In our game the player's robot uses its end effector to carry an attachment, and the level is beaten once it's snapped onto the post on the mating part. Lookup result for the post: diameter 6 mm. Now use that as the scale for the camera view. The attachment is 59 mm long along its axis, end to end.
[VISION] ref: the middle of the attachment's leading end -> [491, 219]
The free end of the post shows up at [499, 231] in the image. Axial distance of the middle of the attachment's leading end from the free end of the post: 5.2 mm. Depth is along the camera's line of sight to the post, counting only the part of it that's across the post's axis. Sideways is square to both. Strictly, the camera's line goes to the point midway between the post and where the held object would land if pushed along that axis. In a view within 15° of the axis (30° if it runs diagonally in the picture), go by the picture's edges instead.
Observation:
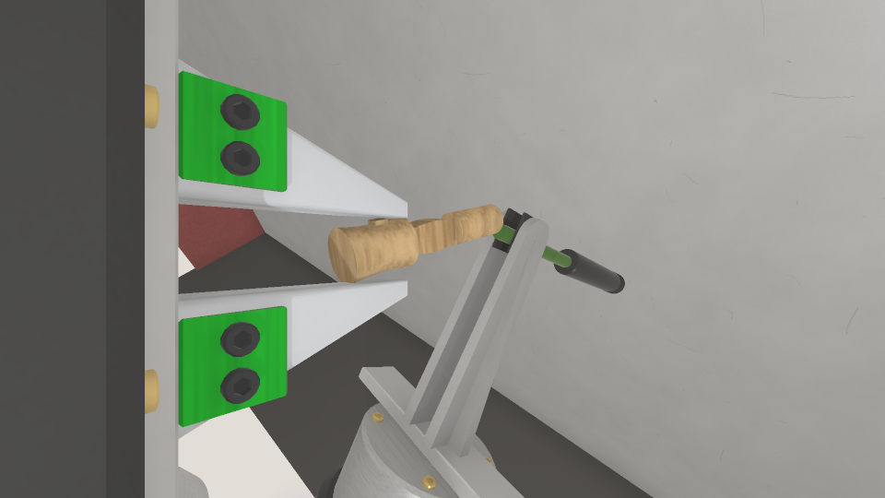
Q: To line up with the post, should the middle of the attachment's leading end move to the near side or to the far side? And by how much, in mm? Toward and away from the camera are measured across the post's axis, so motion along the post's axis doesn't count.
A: near side, 2 mm

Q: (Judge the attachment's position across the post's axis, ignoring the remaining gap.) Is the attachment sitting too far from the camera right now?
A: Yes

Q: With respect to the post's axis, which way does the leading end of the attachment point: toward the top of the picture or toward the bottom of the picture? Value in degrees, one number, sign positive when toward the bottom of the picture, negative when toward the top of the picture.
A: -25

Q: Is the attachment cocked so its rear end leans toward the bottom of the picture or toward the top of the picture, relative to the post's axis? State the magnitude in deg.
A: down, 25°

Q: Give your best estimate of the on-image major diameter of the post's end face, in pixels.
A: 16 px

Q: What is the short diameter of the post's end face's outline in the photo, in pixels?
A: 13 px

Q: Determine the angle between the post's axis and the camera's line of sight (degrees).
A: 37°

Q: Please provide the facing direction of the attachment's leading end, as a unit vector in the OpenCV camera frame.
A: [0.73, -0.22, 0.65]

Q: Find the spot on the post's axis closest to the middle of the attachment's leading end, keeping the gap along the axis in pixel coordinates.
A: [491, 227]

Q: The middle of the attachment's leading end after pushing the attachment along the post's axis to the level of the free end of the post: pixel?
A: [499, 222]
